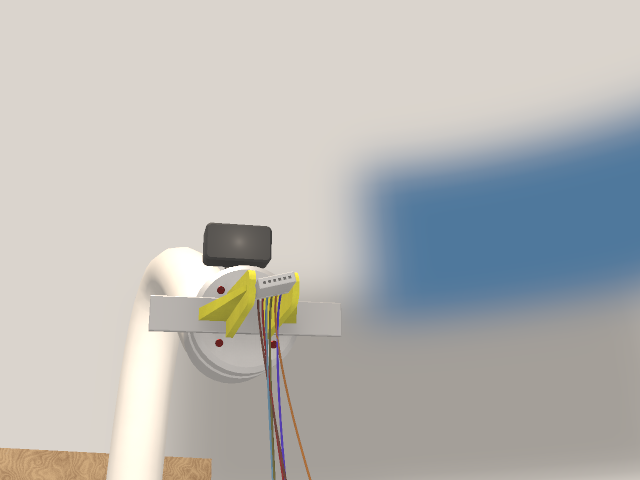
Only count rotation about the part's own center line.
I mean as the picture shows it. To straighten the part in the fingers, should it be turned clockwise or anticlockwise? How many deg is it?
Clockwise, 14°
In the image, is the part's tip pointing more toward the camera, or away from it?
Toward
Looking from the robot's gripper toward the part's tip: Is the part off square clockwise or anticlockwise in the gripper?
Clockwise
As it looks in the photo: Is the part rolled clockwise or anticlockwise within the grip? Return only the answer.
Anticlockwise
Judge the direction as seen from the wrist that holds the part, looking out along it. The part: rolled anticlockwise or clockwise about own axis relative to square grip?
Clockwise
